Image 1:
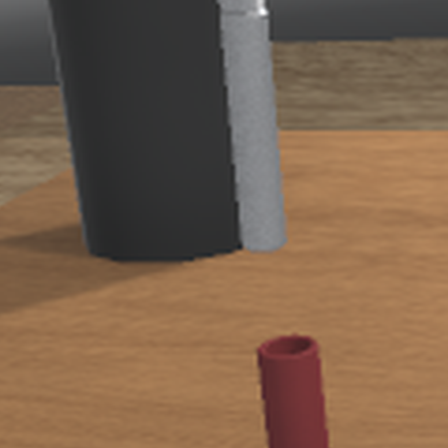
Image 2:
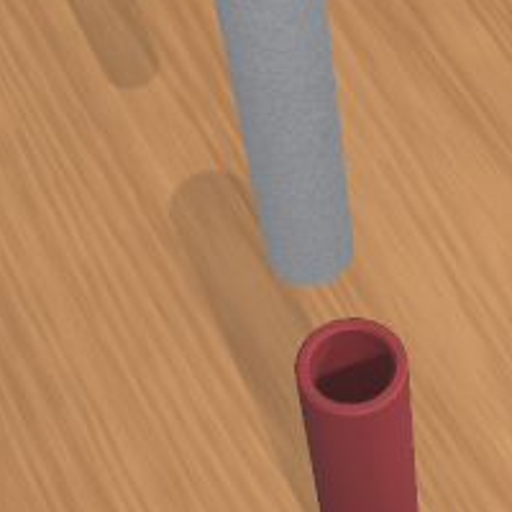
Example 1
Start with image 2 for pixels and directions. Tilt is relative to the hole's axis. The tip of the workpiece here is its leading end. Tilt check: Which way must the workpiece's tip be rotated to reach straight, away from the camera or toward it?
The tip must be rotated 2.1° toward the camera.

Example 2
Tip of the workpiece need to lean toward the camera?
Yes

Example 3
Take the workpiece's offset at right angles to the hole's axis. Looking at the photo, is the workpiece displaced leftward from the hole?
Yes

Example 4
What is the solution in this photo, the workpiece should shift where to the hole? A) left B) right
B
